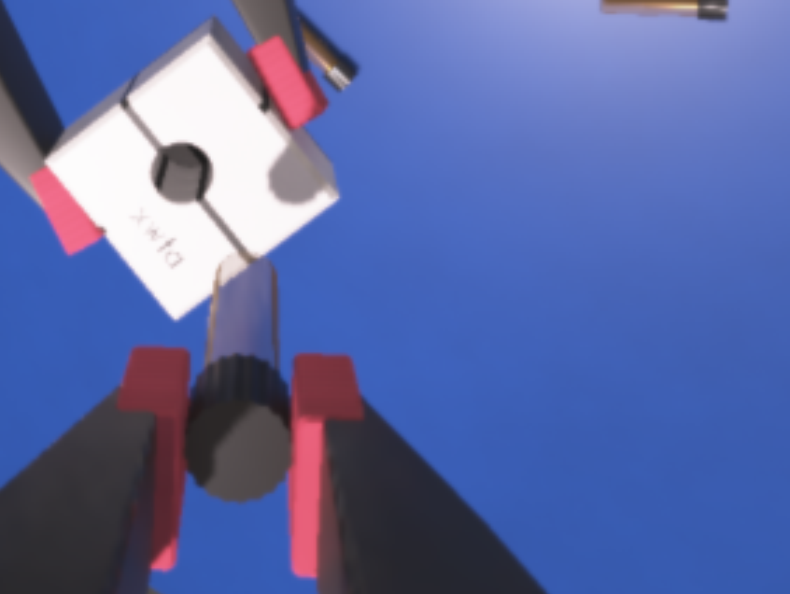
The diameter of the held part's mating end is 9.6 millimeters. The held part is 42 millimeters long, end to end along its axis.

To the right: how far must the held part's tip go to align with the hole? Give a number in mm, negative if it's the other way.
-12.0
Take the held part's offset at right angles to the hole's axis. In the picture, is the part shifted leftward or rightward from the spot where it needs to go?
It's shifted rightward.
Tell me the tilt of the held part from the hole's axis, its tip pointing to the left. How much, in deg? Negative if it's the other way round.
0
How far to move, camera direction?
8.5 mm toward the camera.
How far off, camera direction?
8.5 mm too far from the camera.
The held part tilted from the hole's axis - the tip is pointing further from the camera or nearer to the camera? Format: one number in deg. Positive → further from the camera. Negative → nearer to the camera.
0
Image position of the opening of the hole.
(182, 173)
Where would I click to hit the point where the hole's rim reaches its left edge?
(150, 169)
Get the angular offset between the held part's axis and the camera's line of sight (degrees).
25
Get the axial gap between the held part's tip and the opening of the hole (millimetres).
18.1
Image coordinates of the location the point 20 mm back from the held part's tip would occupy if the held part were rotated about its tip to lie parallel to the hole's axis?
(243, 345)
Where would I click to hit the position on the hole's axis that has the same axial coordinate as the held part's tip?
(172, 213)
